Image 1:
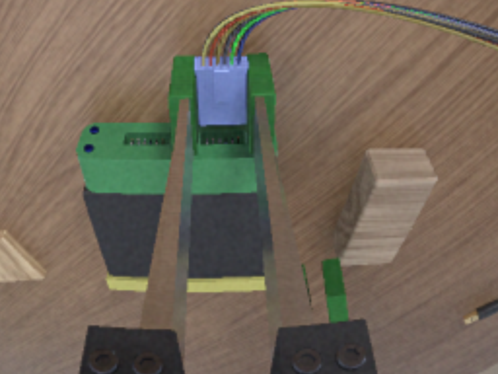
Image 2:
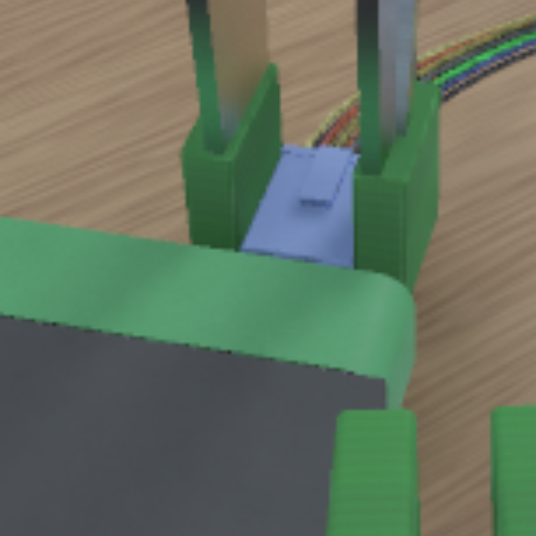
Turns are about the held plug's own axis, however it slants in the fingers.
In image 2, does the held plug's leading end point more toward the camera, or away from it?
toward
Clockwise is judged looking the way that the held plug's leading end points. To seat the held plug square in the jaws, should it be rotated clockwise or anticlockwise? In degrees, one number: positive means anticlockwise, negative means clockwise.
0.0
